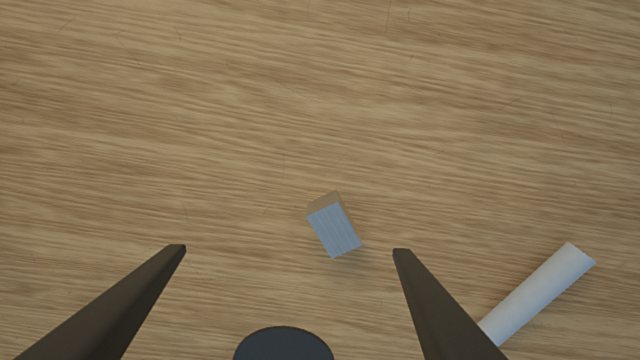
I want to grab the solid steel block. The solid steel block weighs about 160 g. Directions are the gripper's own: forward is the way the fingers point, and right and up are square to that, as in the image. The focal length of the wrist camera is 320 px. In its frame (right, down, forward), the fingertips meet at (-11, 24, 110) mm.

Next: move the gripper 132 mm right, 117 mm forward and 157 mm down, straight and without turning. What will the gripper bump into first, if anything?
The plastic rod

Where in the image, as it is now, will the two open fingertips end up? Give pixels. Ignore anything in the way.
(417, 333) and (500, 334)

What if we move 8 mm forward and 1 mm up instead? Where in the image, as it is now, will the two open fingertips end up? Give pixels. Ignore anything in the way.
(194, 234) and (388, 238)

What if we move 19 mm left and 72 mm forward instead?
(203, 175) and (331, 178)
